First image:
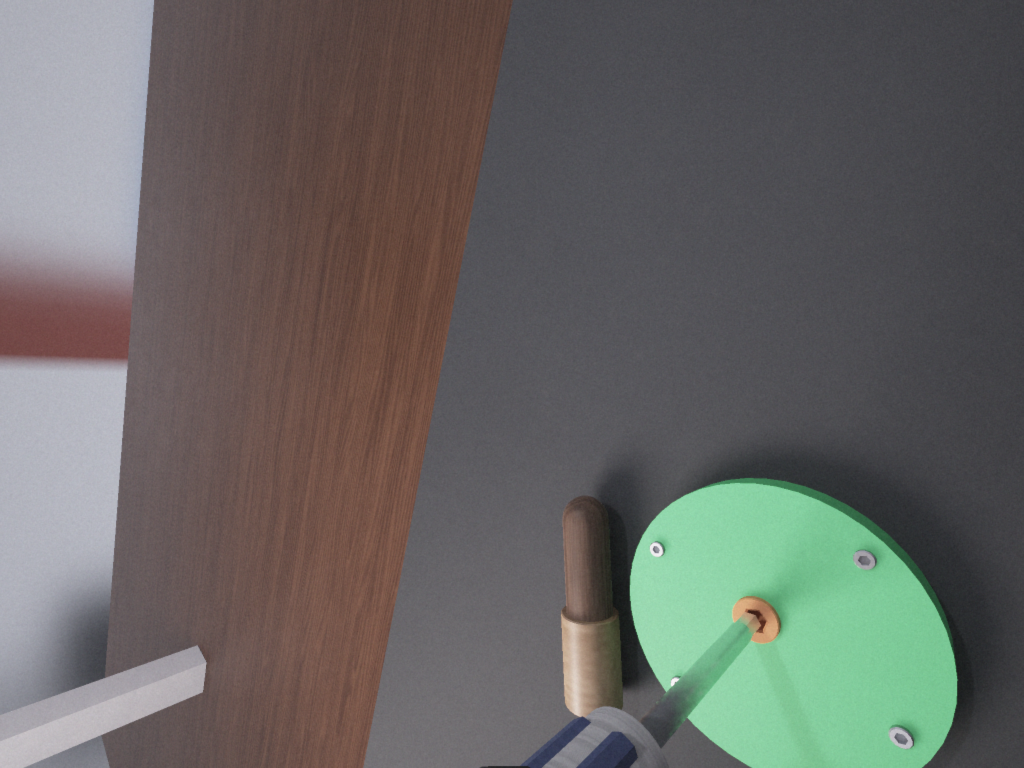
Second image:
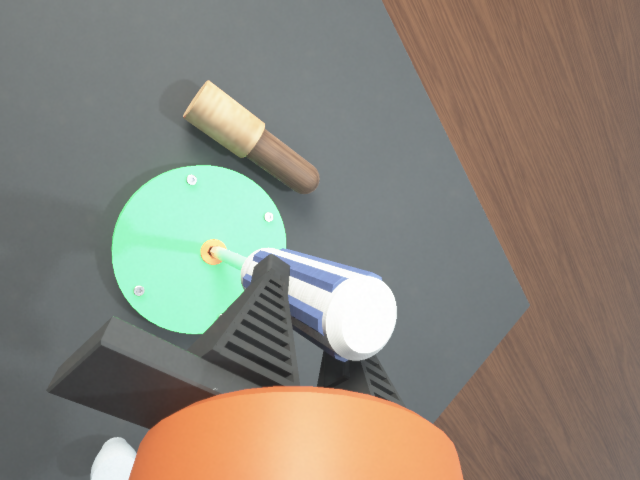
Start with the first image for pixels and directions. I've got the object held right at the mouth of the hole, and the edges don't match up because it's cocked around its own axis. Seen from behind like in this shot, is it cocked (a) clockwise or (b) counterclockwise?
a
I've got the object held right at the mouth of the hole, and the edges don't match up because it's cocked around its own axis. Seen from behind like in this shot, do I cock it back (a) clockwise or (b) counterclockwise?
b
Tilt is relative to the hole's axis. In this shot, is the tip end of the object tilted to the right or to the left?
It's tilted to the right.
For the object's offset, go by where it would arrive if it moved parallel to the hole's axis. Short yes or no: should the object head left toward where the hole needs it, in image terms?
No
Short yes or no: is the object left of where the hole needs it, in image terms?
Yes
